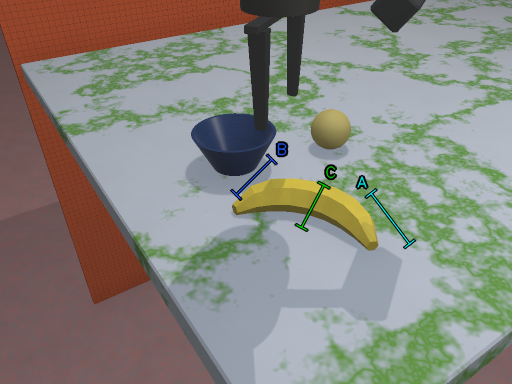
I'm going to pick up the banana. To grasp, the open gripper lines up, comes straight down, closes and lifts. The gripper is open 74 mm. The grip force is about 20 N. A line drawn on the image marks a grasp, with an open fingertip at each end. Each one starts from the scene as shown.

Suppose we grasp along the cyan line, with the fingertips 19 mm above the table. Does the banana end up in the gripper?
No

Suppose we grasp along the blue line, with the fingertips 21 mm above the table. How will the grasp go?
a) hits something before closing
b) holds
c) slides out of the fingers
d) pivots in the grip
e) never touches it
a

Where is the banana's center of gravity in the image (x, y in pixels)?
[309, 203]
